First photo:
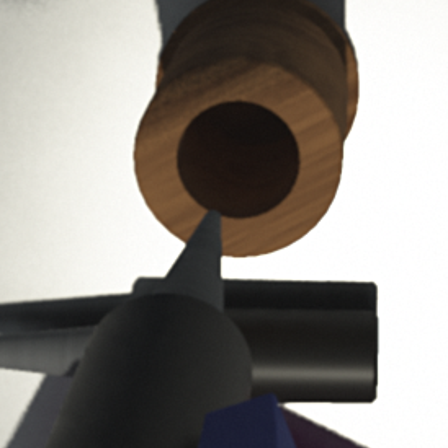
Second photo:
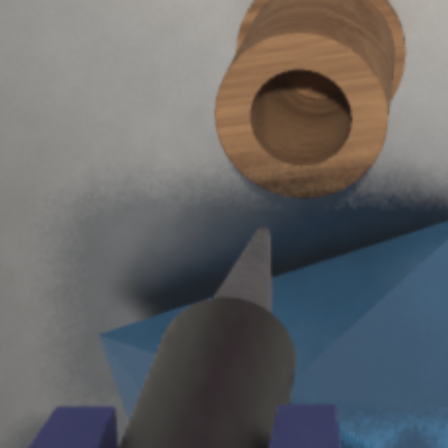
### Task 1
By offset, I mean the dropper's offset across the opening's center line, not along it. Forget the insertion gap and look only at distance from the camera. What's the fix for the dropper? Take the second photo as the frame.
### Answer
Move it toward the camera.

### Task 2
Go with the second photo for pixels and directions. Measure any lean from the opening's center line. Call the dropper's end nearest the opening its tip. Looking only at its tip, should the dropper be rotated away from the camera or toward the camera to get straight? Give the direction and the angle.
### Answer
Toward the camera, 2°

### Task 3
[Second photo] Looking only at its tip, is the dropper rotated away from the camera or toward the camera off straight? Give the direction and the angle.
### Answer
Away from the camera, 2°

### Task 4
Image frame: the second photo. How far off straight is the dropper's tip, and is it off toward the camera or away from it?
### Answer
2°, away from the camera
